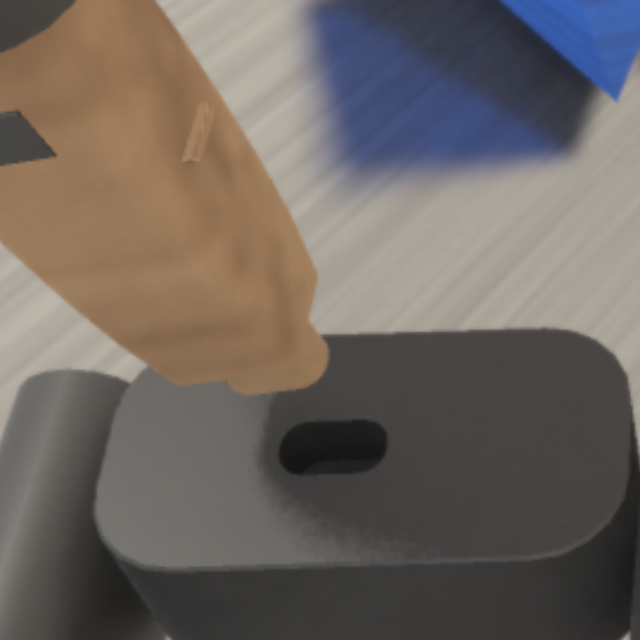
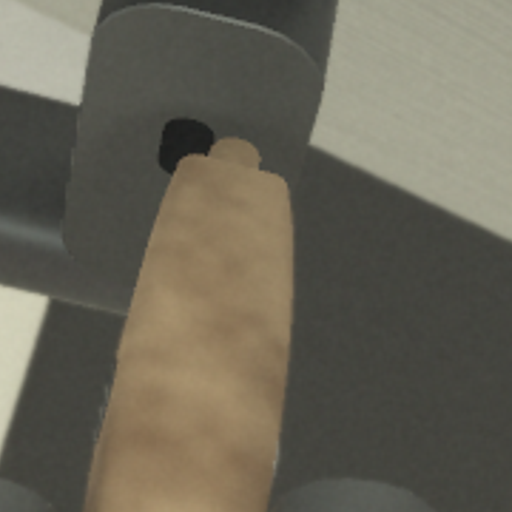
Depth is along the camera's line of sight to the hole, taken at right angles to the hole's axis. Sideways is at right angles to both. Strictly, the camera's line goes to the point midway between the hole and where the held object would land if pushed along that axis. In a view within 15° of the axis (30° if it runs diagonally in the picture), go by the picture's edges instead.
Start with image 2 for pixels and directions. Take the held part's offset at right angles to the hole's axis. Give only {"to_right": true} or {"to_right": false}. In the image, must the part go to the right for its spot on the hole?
{"to_right": false}

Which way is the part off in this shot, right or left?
It's off to the right.

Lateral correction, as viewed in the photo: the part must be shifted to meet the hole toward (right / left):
Left

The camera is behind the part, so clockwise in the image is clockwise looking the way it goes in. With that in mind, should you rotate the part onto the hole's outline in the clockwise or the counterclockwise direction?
Rotate it in the counterclockwise direction.

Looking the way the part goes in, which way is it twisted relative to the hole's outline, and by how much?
Clockwise, 3°

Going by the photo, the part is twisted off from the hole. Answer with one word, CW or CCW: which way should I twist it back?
CCW

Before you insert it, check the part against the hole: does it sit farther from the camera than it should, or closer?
Closer

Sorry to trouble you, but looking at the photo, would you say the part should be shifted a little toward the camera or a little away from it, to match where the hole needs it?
away

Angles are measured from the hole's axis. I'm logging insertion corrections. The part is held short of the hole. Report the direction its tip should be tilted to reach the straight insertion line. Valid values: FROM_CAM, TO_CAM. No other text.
TO_CAM

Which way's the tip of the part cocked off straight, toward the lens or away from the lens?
Away
